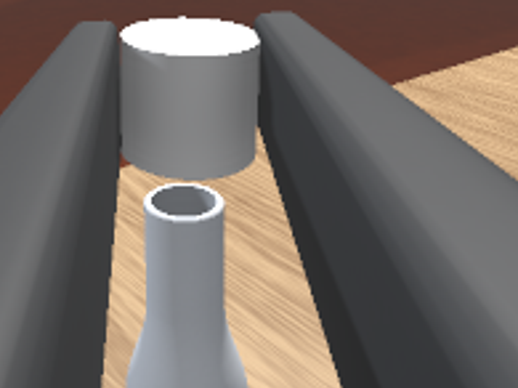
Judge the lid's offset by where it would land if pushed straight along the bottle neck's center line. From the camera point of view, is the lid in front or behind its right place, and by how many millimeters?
In front, 13 mm
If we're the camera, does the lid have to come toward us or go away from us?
away from us
